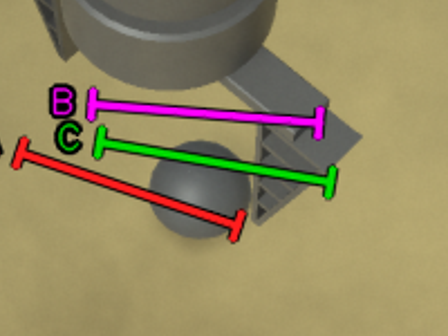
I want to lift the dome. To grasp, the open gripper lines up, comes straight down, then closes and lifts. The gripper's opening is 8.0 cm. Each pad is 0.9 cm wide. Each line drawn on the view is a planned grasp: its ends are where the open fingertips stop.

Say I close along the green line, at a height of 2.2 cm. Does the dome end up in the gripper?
No
